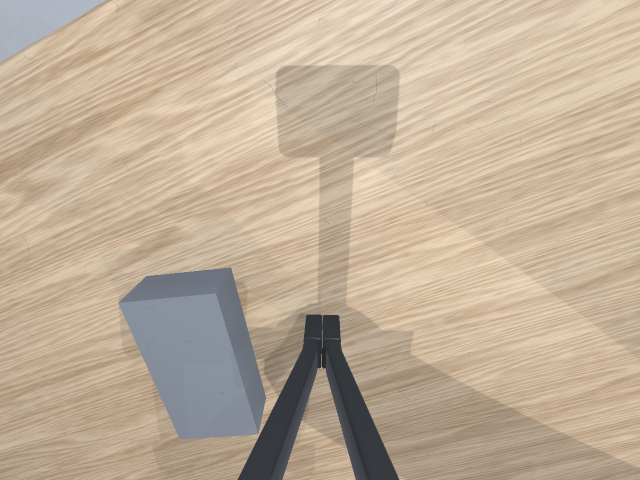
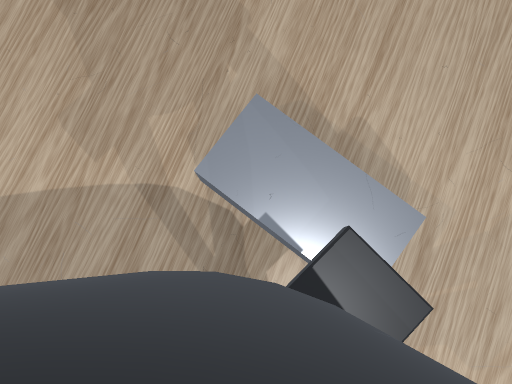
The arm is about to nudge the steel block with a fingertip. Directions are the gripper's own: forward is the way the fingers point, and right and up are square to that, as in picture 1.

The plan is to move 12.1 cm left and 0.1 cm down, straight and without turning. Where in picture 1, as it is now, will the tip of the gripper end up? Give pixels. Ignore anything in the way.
(102, 325)

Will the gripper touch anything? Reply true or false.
true
